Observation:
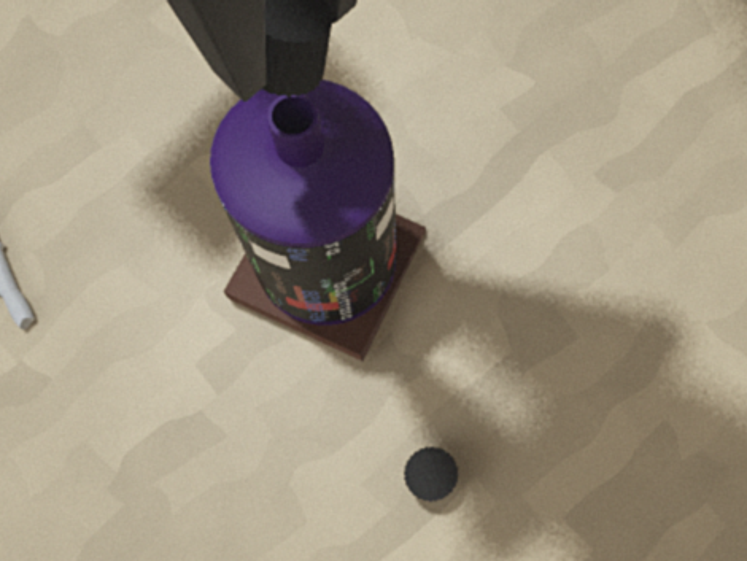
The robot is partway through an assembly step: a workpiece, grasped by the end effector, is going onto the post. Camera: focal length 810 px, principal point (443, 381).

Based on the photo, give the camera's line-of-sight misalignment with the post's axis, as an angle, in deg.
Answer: 32
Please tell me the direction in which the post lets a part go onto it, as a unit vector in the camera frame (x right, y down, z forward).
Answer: [-0.05, 0.24, 0.97]
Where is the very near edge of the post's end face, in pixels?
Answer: (298, 138)
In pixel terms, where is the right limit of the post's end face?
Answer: (318, 110)
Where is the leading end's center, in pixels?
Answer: (281, 65)
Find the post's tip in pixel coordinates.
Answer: (292, 115)
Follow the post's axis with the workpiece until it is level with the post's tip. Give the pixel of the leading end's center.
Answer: (293, 115)
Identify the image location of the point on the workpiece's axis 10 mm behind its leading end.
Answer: (286, 28)
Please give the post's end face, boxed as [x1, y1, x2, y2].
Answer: [266, 92, 318, 138]
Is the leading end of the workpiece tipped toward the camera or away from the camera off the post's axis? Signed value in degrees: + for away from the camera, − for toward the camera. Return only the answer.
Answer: -11
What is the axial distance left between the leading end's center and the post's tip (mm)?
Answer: 20.4
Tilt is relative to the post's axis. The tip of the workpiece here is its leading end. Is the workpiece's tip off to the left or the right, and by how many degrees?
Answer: The left, 15°
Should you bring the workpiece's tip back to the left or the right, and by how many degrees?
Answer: The right, 15°
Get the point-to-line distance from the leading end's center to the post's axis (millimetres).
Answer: 0.2
